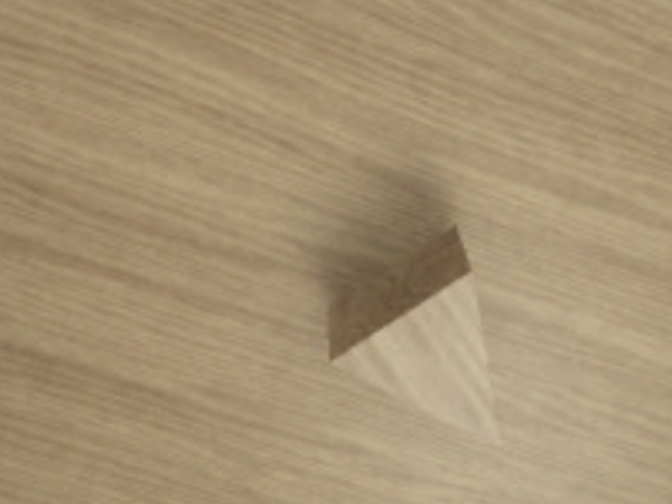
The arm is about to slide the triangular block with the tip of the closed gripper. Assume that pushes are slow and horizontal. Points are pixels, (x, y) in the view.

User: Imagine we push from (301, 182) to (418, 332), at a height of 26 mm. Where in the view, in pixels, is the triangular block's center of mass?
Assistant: (428, 335)

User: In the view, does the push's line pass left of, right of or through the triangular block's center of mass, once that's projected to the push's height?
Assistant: Through it

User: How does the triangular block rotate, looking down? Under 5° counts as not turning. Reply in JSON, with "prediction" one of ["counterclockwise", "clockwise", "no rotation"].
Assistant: {"prediction": "no rotation"}
